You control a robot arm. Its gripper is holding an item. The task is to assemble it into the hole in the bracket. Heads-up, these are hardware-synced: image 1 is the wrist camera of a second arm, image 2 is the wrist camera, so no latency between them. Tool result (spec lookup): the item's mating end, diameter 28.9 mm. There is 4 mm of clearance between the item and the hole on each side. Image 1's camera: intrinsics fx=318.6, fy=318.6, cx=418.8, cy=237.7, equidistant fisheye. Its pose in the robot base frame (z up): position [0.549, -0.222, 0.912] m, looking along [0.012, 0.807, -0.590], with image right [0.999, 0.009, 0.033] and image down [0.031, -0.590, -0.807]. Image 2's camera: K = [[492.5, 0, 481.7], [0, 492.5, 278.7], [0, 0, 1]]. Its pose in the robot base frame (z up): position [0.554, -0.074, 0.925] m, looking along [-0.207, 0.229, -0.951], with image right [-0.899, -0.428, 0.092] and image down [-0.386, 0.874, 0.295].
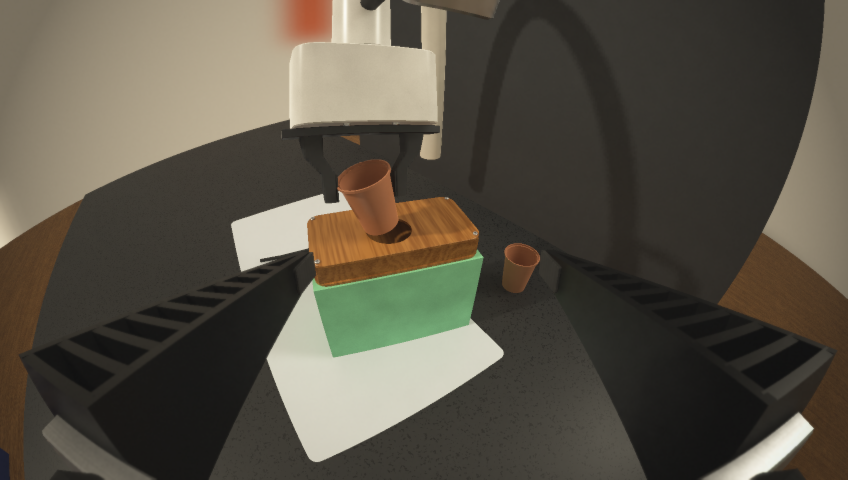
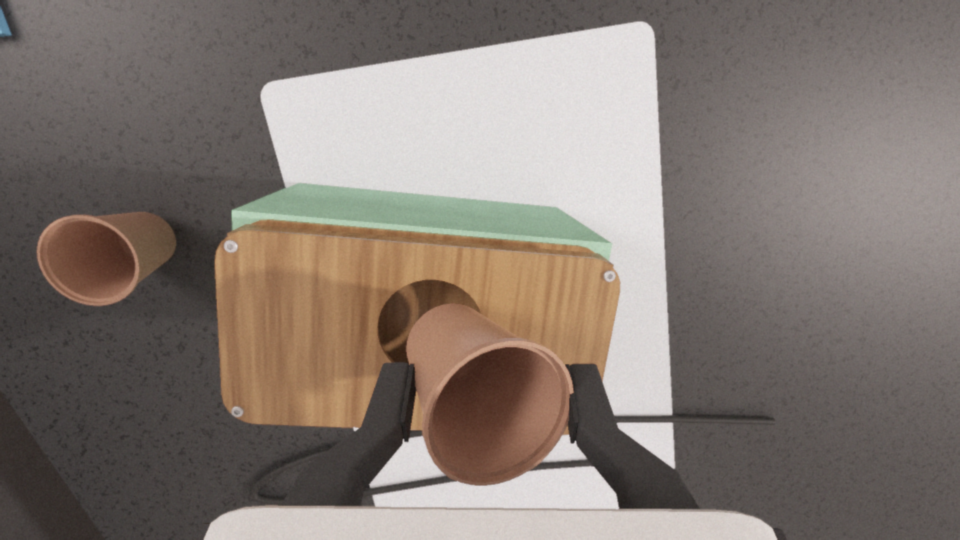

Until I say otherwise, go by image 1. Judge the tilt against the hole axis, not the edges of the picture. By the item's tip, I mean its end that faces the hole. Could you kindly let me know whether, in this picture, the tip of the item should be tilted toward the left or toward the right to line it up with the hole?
The tip should be tilted toward the left.
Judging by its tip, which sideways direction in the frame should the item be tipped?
Left
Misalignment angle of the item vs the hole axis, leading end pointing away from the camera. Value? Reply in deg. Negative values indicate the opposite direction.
5
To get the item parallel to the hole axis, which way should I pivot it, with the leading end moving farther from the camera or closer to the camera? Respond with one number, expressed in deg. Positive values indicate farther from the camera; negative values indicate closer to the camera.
-5
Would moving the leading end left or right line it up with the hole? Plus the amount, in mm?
Right, 6.3 mm
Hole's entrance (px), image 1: (389, 230)
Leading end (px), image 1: (380, 222)
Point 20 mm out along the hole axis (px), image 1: (388, 208)
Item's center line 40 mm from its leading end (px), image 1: (365, 181)
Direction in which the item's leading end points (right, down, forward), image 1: [0.21, 0.72, 0.66]
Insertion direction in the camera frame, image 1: [-0.03, 0.81, 0.59]
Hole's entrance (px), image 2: (431, 330)
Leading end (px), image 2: (448, 344)
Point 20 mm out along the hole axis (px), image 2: (430, 355)
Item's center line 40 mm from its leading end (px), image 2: (493, 403)
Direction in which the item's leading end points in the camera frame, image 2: [-0.36, -0.28, 0.89]
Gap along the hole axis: 6.9 mm
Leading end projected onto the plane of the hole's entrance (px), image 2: (448, 335)
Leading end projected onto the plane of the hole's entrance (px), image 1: (381, 230)
